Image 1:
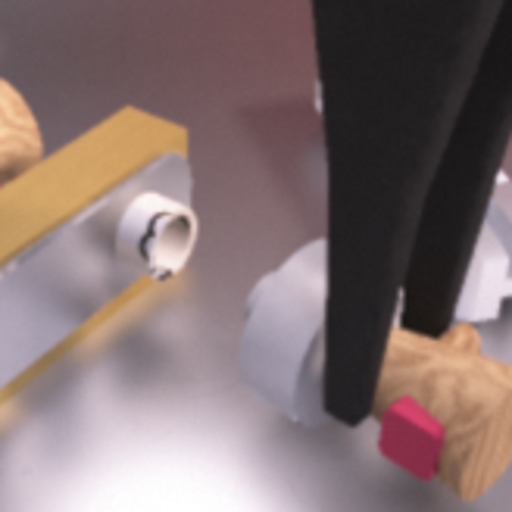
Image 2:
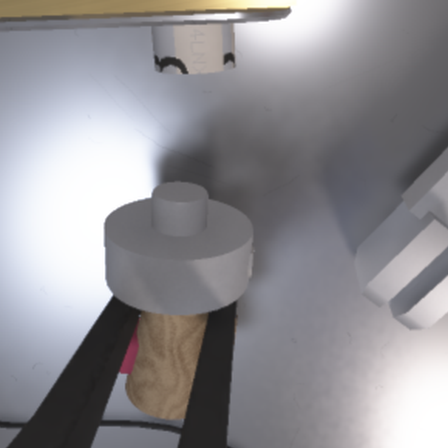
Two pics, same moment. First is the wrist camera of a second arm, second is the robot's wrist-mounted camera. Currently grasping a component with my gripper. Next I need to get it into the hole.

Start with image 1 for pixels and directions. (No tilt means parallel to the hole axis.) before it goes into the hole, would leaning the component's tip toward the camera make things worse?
no
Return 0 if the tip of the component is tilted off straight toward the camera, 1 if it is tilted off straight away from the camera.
1
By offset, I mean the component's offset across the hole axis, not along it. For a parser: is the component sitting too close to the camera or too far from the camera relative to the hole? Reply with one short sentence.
It is too close to the camera.
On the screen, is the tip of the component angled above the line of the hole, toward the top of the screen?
Yes
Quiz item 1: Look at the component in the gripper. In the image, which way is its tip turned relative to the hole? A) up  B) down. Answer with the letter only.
A
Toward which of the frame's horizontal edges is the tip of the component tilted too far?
Toward the top edge
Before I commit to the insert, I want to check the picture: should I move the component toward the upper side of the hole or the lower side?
Move it toward the upper side in the picture.
